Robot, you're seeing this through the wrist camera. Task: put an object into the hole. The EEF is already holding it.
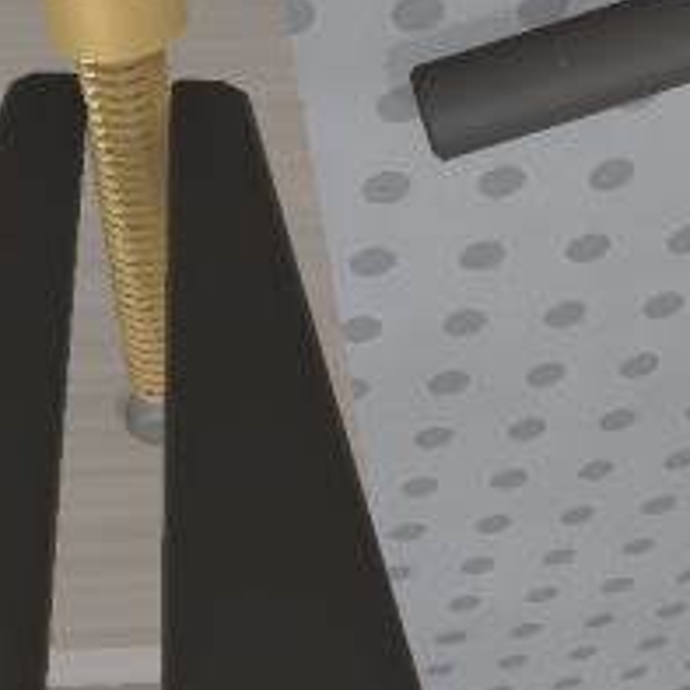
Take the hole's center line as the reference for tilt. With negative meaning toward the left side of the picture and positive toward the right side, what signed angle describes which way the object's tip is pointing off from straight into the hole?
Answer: +5°

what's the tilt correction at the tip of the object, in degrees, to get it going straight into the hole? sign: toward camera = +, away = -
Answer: -6°

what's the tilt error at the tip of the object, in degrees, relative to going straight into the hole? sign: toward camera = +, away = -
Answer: +6°

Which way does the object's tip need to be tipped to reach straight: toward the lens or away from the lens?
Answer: Away from the lens, by 6°.
